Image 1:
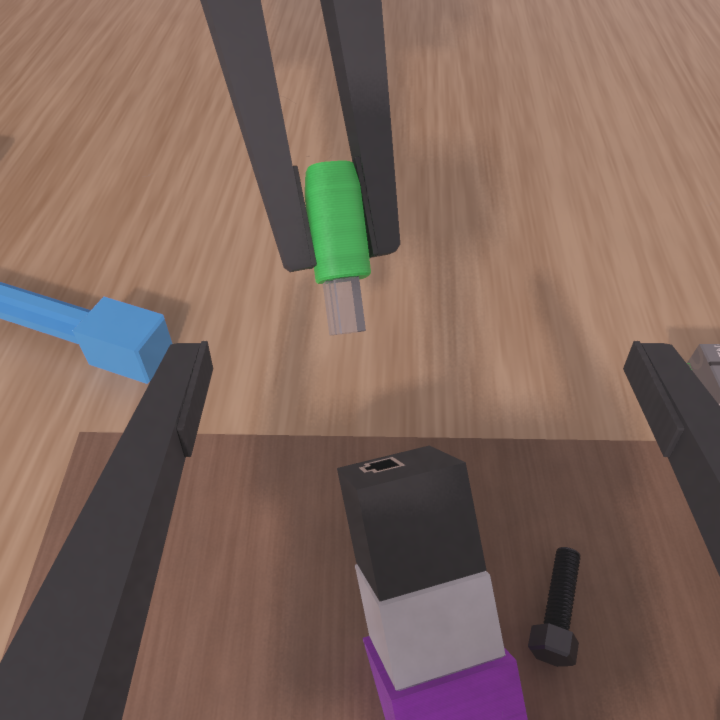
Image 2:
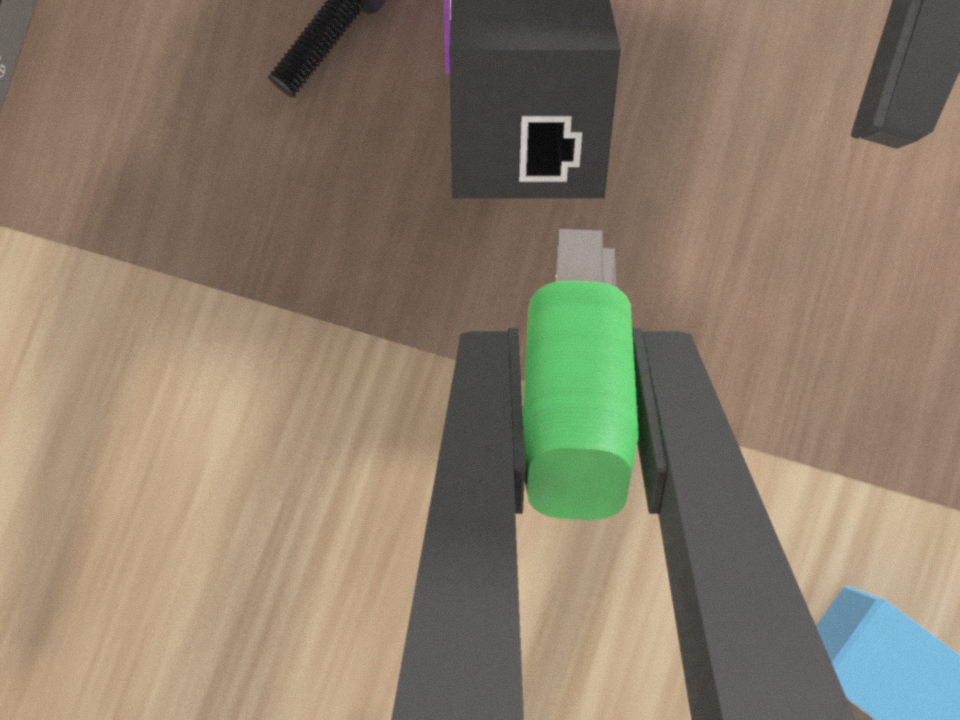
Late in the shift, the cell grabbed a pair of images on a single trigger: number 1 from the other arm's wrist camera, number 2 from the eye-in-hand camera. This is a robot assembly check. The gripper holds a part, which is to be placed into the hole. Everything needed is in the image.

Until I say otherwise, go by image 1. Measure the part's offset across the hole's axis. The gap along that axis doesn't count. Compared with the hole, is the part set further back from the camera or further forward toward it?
Further forward
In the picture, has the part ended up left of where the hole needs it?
Yes
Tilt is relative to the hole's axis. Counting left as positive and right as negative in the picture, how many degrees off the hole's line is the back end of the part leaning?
-4°
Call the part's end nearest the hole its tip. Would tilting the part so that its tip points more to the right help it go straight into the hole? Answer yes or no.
yes
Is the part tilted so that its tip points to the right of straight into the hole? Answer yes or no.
no
